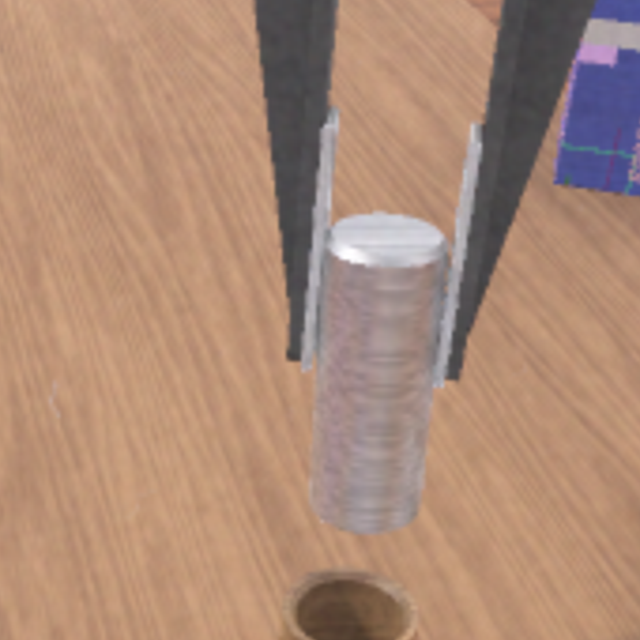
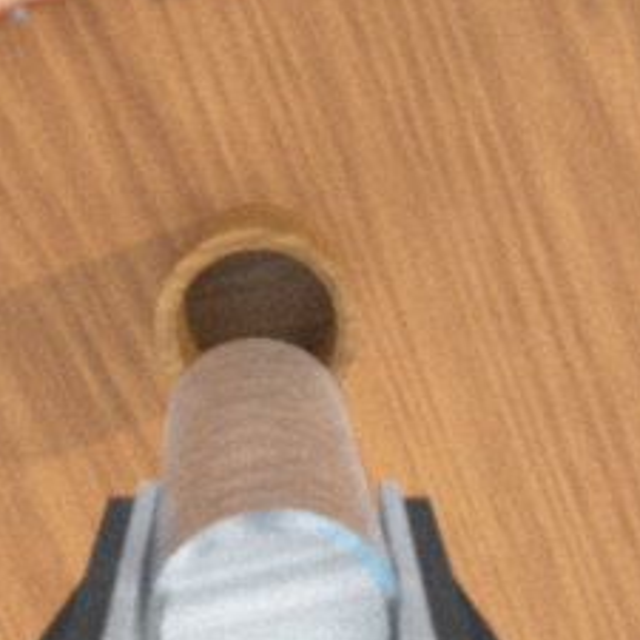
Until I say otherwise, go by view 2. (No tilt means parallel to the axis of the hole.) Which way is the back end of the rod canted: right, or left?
It's canted right.

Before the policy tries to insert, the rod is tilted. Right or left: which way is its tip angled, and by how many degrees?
Left, 2 degrees

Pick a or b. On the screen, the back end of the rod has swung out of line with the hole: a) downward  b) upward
a

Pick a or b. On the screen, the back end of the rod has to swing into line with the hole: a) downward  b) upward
b

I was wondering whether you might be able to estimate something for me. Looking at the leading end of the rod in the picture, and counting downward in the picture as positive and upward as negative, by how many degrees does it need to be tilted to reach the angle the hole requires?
+4°

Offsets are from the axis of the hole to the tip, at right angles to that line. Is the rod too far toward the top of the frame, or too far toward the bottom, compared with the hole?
Too far toward the bottom

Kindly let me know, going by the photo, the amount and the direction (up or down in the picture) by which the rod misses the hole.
Down, 6.1 mm

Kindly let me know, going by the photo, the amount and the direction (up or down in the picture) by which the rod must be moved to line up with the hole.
Up, 6.1 mm
